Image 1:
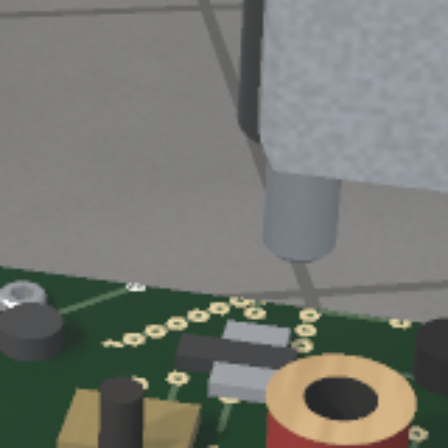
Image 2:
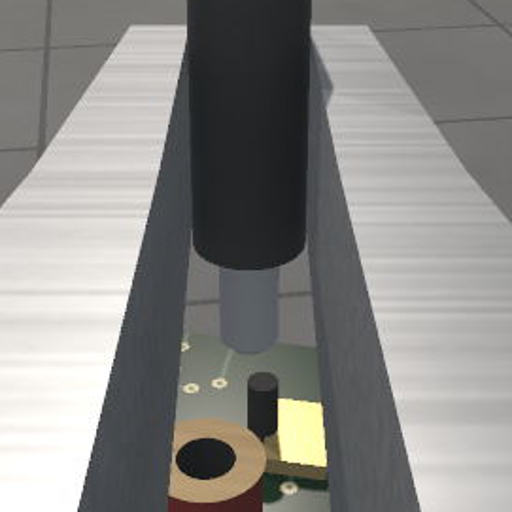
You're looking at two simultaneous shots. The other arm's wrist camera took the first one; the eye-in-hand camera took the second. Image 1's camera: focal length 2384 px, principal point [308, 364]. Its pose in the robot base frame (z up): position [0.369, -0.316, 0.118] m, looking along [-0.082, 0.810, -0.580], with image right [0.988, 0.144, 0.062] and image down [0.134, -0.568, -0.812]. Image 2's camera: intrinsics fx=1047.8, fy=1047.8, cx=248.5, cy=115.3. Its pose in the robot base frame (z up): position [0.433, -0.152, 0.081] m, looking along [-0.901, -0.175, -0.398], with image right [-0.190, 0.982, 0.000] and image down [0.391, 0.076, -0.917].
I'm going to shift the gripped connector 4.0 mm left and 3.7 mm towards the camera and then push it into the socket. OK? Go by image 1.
No. That move goes the wrong way. Move the gripped connector 4.0 mm right and 3.7 mm towards the camera. Then push it straight in.
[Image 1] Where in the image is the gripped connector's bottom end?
[298, 249]
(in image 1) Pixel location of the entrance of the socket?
[340, 398]
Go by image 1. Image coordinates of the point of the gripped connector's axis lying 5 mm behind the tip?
[302, 191]
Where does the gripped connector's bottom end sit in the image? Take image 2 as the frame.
[249, 342]
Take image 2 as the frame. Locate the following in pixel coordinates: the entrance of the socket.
[205, 458]
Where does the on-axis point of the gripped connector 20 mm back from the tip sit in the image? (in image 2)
[249, 150]
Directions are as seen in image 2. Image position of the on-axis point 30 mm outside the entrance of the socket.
[199, 176]
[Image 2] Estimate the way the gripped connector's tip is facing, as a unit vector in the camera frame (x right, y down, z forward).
[0.00, 0.92, 0.40]
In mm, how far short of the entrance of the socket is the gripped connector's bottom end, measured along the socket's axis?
10.7 mm
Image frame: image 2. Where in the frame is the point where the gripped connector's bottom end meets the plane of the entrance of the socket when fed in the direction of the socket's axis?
[249, 432]
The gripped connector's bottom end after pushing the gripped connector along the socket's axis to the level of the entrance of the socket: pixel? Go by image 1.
[290, 365]
